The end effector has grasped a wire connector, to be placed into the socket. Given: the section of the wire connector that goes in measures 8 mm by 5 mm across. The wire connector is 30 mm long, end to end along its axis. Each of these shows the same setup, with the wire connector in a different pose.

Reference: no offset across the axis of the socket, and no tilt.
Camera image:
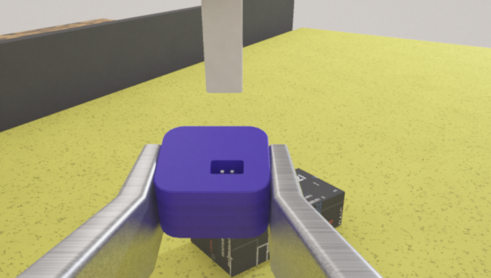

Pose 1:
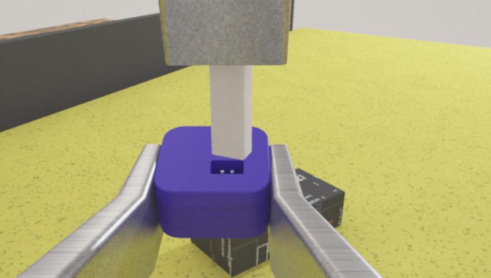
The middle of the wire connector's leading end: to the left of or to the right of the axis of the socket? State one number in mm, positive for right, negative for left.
1
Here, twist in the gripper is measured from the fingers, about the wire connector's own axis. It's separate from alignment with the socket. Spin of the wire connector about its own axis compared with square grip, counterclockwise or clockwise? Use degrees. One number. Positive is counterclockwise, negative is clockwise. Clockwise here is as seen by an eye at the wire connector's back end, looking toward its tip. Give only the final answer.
-22
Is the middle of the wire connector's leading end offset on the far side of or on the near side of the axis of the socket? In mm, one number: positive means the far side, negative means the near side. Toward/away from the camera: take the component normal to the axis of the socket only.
-7
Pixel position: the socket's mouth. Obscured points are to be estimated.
(227, 166)
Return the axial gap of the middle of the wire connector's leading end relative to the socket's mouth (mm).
10 mm

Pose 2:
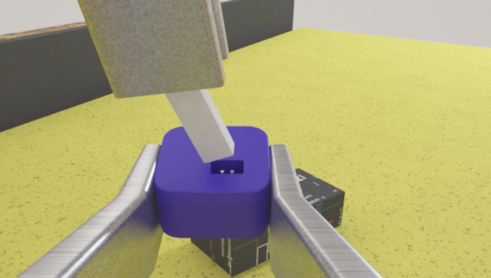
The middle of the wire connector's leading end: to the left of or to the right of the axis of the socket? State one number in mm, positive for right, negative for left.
-2
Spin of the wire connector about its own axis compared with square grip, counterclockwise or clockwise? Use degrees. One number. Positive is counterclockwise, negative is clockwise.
0
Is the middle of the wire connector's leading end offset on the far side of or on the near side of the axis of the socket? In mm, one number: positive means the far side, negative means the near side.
1
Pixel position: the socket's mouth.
(227, 166)
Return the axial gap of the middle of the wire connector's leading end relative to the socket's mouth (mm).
3 mm

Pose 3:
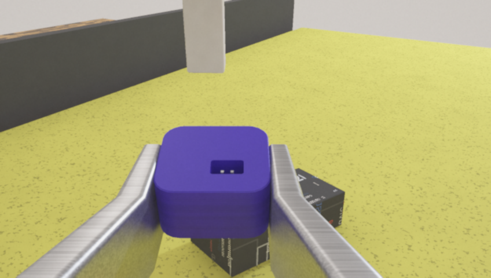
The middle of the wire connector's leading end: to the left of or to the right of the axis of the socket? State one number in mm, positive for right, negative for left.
-4
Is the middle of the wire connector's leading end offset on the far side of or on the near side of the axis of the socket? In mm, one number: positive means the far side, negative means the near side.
1
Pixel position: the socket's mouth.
(227, 166)
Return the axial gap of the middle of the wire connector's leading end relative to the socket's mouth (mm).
28 mm

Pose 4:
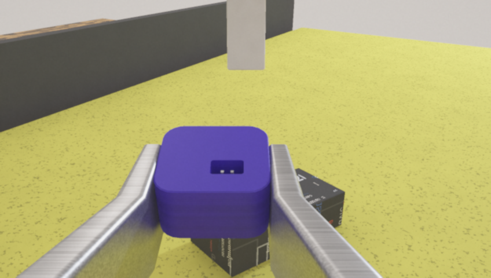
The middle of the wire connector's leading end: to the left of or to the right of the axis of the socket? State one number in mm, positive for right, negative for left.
5
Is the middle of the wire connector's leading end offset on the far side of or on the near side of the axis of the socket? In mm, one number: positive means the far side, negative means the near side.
0
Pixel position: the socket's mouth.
(227, 166)
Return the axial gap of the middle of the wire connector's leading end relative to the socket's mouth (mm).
28 mm

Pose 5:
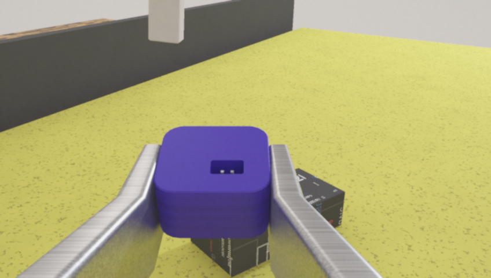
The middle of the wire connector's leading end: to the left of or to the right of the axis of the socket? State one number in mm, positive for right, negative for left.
-13
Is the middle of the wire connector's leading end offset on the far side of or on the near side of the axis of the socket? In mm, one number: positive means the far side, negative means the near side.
23
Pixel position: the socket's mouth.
(227, 166)
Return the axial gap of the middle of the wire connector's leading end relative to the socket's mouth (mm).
25 mm

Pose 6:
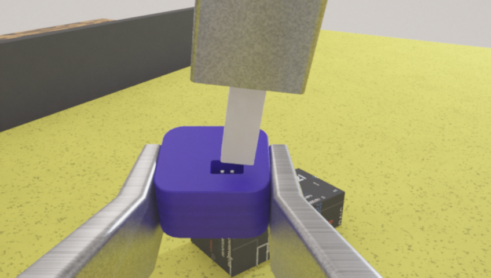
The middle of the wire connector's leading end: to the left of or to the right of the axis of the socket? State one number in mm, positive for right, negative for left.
3
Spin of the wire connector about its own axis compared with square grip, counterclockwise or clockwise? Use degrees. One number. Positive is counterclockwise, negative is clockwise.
0
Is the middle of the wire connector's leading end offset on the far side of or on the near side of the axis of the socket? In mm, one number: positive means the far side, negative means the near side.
-1
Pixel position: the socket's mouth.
(227, 166)
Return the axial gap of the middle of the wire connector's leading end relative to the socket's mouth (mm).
4 mm

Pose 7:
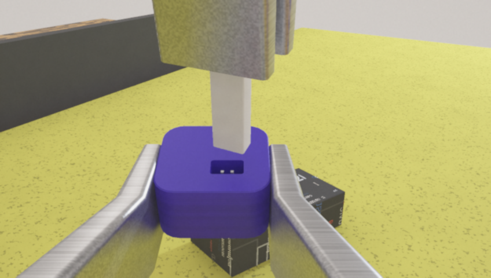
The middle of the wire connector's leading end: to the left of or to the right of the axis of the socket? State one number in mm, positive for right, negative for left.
1
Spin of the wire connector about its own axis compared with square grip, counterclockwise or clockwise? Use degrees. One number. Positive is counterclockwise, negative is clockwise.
0
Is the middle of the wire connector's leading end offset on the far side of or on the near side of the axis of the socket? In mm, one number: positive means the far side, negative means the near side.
0
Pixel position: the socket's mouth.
(227, 166)
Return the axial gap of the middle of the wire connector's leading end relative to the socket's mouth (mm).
7 mm
